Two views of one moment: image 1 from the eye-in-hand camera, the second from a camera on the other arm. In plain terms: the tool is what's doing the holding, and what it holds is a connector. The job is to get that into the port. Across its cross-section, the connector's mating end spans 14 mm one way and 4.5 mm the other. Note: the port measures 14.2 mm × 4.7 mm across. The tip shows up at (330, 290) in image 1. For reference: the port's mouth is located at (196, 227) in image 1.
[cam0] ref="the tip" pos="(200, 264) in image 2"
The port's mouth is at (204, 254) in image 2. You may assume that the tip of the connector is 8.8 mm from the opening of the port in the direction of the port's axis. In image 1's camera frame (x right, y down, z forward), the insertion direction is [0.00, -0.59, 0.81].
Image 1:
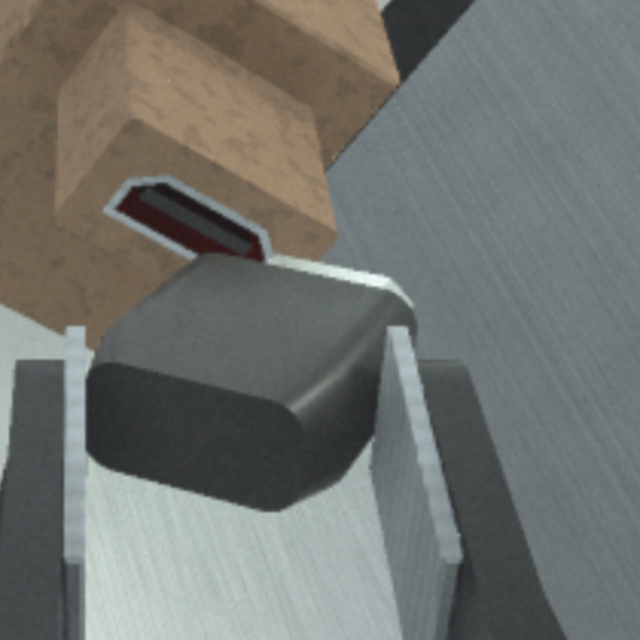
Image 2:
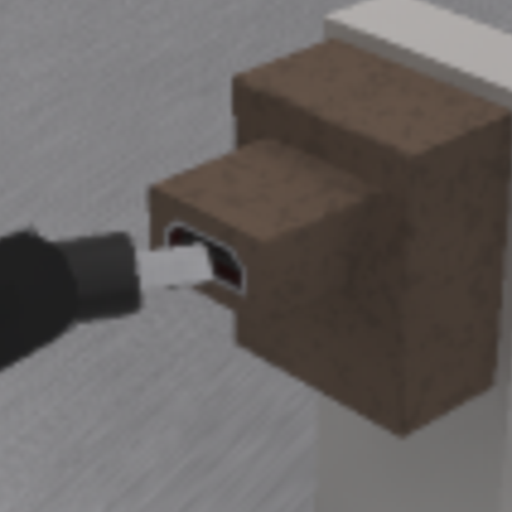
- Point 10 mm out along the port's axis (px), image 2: (146, 281)
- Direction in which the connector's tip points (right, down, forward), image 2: [0.98, -0.16, 0.09]
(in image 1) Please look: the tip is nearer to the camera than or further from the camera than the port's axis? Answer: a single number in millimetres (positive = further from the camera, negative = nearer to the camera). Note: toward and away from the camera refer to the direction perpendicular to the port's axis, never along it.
2.1
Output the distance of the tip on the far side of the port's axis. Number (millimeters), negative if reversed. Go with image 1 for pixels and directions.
2.1
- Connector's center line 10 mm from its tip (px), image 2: (120, 276)
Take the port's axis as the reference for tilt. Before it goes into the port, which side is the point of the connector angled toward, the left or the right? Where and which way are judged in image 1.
It's angled toward the right.
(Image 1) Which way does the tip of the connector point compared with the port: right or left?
Right
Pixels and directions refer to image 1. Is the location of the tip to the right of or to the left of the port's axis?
Right
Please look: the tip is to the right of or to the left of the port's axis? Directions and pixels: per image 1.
Right
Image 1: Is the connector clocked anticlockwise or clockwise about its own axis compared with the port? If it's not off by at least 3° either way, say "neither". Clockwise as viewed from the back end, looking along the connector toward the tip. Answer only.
Anticlockwise
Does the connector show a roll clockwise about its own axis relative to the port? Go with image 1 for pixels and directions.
No
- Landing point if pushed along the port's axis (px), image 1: (319, 230)
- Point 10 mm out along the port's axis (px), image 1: (203, 296)
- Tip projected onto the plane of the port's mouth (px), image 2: (253, 241)
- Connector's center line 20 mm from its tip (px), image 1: (247, 376)
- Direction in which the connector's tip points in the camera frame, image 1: [0.42, -0.31, 0.85]
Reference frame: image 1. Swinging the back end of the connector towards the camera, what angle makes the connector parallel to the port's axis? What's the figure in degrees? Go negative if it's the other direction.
-20
